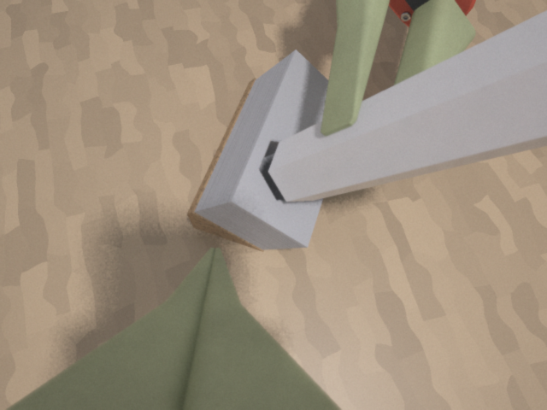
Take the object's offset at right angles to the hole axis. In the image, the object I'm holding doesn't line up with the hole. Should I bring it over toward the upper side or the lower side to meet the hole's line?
upper
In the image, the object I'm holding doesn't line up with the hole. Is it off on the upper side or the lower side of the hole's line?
lower
